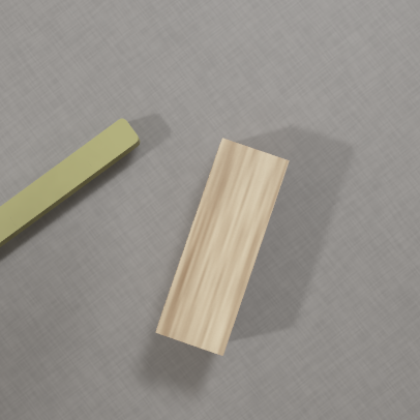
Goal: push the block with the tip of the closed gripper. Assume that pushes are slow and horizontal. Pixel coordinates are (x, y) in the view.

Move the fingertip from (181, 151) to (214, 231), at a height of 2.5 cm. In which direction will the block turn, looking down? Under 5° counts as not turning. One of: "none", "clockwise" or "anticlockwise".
clockwise
